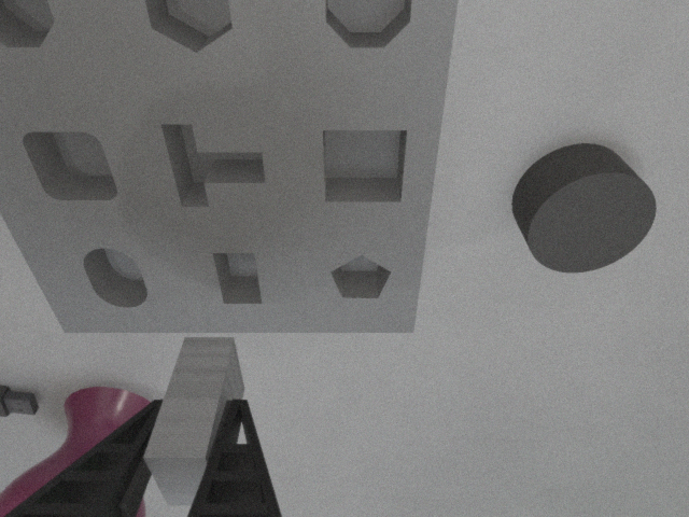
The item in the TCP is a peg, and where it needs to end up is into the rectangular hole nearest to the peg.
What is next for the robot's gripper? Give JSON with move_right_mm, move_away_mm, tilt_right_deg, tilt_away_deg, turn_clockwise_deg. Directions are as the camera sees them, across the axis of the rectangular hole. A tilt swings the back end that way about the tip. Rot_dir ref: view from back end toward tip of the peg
{"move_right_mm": 0.0, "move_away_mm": 0.1, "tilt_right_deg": 0, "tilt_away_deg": 0, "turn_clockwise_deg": 0}

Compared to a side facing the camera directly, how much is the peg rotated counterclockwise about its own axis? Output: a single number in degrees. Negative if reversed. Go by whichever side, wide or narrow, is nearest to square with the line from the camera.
19
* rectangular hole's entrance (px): [238, 279]
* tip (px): [216, 364]
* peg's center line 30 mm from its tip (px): [188, 471]
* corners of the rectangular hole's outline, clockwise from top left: [212, 253], [254, 253], [262, 303], [223, 303]
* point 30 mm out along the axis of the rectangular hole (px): [219, 350]
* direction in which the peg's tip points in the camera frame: [0.00, -0.63, 0.78]
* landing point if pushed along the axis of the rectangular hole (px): [238, 279]
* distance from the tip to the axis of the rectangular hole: 0.01 cm
